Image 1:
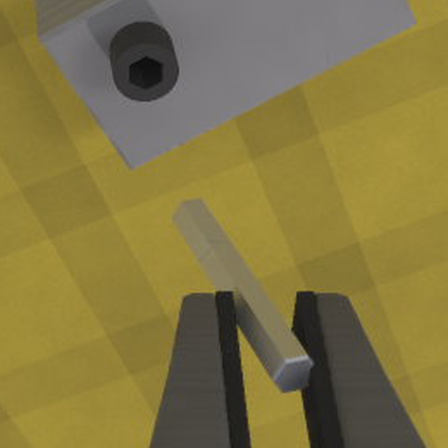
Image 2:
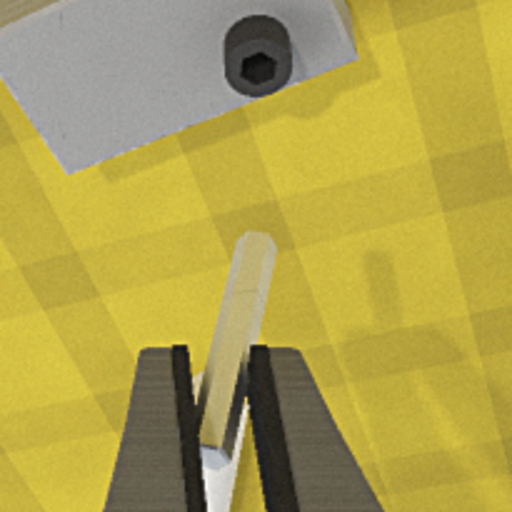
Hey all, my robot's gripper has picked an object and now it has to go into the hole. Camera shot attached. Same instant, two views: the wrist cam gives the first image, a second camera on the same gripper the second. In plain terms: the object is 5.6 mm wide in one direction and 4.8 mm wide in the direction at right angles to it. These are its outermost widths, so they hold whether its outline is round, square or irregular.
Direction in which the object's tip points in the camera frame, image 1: [-0.27, -0.50, 0.82]
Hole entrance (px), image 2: (258, 68)

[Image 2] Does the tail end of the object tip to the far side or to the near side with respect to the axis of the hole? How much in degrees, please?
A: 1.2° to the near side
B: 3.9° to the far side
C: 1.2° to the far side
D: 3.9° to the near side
B

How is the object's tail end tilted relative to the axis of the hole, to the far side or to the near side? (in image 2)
Far side

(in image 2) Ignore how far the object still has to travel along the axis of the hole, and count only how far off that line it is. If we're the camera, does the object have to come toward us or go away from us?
toward us

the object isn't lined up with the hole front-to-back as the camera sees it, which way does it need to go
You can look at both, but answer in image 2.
forward, toward the camera
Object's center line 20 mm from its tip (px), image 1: (243, 296)
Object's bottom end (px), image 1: (190, 213)
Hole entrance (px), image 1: (146, 73)

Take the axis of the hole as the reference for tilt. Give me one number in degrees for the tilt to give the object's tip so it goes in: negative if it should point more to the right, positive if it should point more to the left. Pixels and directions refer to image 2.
+11.5°
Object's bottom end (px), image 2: (257, 242)
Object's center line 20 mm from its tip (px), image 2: (231, 354)
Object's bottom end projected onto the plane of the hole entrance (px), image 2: (248, 78)
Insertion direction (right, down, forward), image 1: [-0.09, -0.61, 0.79]
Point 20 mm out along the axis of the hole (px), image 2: (263, 141)
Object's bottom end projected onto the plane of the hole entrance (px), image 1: (155, 62)
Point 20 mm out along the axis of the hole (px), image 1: (160, 140)

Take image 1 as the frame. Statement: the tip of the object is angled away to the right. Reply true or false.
false

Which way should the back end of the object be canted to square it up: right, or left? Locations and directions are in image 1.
It should be canted left.

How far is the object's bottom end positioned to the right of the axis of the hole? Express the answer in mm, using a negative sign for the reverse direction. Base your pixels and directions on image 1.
1.8
